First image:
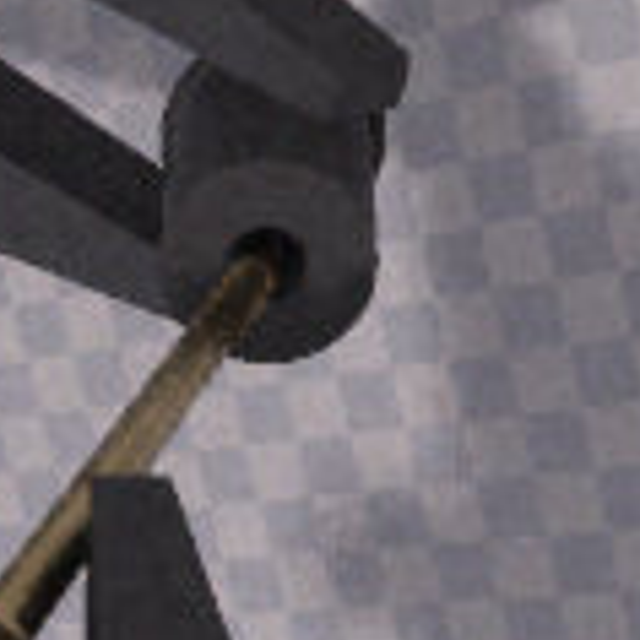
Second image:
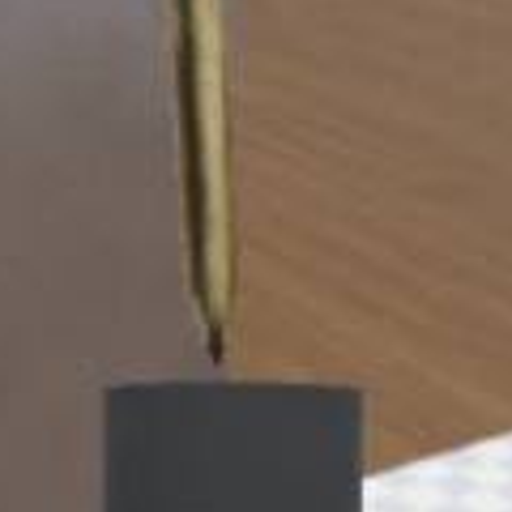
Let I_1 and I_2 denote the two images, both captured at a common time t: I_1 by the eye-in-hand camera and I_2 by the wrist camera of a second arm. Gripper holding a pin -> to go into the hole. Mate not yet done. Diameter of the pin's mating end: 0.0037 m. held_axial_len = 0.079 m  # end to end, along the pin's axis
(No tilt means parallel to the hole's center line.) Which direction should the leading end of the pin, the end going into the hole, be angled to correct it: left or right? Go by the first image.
left
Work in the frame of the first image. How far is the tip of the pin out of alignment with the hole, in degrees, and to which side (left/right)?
10.5 degrees, right
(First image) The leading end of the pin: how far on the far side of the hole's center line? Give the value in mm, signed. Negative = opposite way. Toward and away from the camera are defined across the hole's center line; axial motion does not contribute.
-1.2
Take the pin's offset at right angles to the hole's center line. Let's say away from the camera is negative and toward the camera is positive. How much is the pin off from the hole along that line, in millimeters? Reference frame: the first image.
+1.2 mm
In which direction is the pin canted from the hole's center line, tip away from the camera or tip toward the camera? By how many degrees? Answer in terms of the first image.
Away, 7.1 deg
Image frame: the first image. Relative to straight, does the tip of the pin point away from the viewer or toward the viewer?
away
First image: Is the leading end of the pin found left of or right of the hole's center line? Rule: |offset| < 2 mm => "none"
none
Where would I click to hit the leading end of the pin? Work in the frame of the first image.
(265, 259)
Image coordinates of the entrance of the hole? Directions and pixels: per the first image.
(267, 265)
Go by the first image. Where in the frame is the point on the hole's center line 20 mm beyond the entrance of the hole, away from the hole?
(262, 371)
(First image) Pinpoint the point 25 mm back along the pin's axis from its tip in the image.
(198, 353)
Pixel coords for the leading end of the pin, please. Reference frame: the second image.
(216, 365)
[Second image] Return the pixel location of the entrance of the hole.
(233, 390)
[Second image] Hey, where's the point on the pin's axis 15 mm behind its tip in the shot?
(203, 143)
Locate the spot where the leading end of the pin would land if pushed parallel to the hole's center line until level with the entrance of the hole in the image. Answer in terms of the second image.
(216, 390)
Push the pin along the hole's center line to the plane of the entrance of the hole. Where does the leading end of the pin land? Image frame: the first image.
(266, 251)
